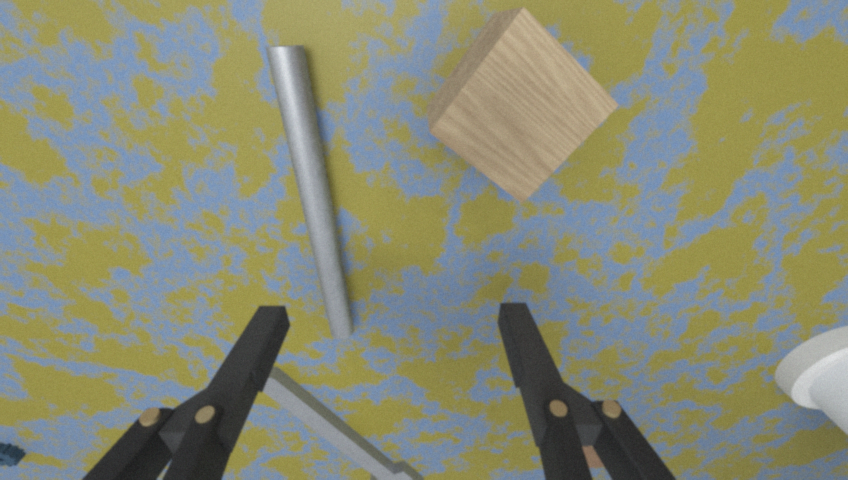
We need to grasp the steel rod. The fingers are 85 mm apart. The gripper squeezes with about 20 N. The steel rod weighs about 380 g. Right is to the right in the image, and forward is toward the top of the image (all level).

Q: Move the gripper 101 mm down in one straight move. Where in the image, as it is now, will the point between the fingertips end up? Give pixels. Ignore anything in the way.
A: [402, 205]

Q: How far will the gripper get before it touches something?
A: About 83 mm

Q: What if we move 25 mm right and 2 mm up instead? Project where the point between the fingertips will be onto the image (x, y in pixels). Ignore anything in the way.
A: [456, 316]

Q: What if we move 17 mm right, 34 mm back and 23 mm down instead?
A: [432, 331]

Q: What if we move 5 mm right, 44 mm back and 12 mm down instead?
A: [408, 363]

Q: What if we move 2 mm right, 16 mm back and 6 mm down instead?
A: [401, 331]

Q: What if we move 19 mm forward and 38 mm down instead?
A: [396, 227]

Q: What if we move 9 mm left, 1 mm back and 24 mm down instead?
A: [377, 279]

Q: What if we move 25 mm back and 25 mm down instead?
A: [398, 316]

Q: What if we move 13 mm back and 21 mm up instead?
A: [392, 379]
